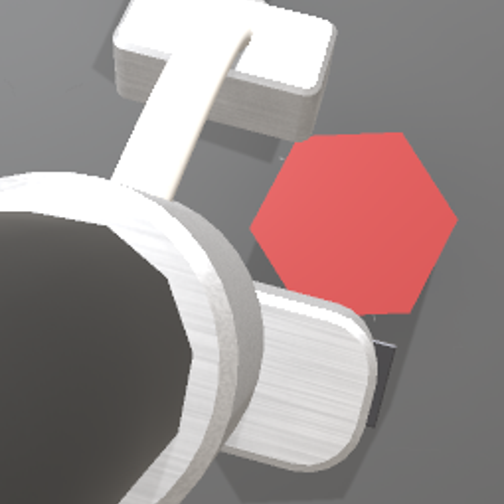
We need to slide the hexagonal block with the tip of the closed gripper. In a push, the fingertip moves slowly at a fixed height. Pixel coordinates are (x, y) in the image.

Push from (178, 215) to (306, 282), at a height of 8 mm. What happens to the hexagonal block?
It slides, and turns counterclockwise by about 20° (seen from above).
